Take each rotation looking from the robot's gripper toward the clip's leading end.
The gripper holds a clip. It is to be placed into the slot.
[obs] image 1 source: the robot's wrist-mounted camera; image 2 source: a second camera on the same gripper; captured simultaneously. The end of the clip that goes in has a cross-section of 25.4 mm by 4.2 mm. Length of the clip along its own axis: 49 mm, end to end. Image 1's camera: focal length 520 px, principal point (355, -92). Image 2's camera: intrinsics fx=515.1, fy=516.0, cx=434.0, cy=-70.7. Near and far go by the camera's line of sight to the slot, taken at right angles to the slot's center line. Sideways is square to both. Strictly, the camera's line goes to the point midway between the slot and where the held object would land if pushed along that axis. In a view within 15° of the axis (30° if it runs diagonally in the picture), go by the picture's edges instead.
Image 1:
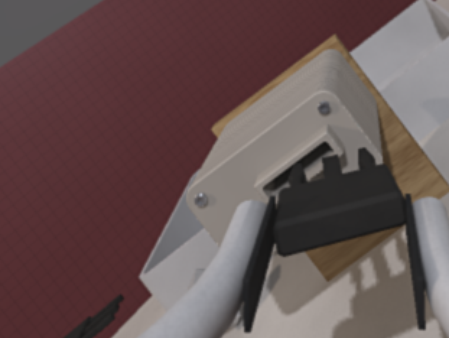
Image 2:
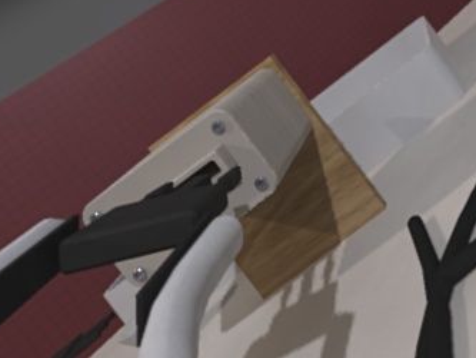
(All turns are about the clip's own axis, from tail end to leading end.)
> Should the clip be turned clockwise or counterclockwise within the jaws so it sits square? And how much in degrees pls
10° clockwise
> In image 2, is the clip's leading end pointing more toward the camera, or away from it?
Away
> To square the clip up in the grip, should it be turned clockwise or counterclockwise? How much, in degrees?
10° clockwise
